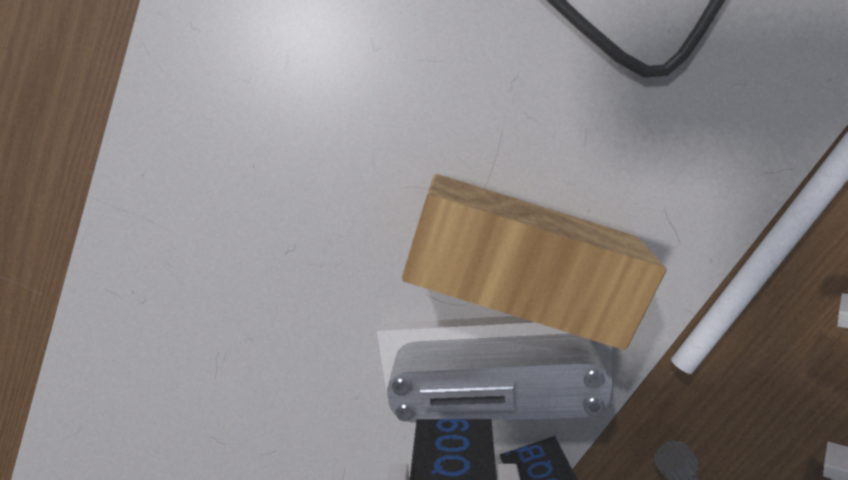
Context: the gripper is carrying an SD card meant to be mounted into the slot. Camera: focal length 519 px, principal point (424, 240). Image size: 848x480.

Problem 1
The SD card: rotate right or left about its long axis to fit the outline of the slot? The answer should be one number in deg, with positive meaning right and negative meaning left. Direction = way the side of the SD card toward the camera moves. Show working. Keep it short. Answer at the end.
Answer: Across its leading end, its midline runs from (416, 421) to (491, 421)
Matched to the slot, that would run from (416, 423) to (491, 419)
So it's rolled about 3° right
Final answer: -3
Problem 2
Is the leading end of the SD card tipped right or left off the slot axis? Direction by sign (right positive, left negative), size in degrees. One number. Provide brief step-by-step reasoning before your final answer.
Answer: Leading end at (453, 421)
20 mm back along its center line: (453, 467)
If it were straight, that would be at (451, 467)
The difference has a component of 1.9 px right
At about 3.53 px/mm, that's 1.9 / 3.53 = 0.5 mm
Its tail end leans asin(0.5 / 20) = 1° that way, so its leading end points left
Final answer: -1
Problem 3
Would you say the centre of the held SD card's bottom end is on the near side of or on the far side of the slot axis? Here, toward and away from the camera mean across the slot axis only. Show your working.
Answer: Leading end at (453, 421), slot at (467, 400)
Gap along the axis ≈ 6.8 mm
Pushed straight in, it lands at (454, 407)
Its miss has a component of 7.8 px to the far side
Scale that way ≈ 2.53 px/mm
Offset = 7.8 / 2.53 = 3.1 mm
Final answer: far side
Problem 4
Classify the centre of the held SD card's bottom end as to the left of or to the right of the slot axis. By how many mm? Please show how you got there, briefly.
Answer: Leading end at (453, 421), slot at (467, 400)
Gap along the axis ≈ 6.8 mm
Pushed straight in, it lands at (454, 407)
Its miss has a component of 12.4 px left
Scale that way ≈ 3.03 px/mm
Offset = 12.4 / 3.03 = 4.1 mm
Final answer: left, 4.1 mm
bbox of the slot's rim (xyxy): [429, 395, 505, 405]
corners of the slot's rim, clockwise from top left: (429, 398), (505, 395), (505, 403), (430, 405)
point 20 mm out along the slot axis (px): (466, 443)
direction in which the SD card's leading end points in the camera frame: [0.06, -0.33, 0.94]
